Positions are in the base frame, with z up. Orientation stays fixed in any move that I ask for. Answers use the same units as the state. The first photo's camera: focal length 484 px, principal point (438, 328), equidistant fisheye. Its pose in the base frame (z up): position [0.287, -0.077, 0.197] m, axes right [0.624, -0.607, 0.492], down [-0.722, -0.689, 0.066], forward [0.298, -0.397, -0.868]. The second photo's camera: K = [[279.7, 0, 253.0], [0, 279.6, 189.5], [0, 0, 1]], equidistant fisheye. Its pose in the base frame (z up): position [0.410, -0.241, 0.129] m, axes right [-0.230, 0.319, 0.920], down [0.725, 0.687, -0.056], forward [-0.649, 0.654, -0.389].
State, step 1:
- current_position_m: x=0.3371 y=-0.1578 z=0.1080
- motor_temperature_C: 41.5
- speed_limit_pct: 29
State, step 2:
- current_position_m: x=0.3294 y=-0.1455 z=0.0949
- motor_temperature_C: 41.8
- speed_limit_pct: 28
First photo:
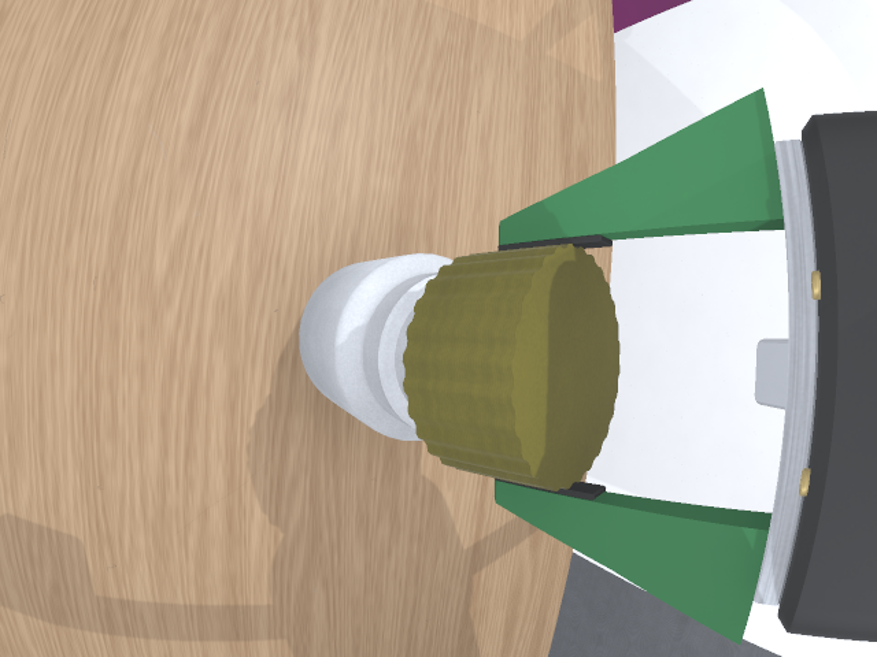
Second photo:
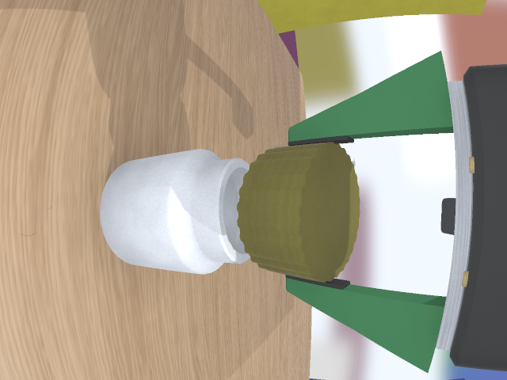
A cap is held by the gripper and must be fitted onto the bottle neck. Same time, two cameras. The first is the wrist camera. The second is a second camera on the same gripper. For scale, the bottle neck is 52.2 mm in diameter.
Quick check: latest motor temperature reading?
41.8 C
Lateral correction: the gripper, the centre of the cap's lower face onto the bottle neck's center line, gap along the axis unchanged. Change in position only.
x=0.0022 y=-0.0028 z=0.0000
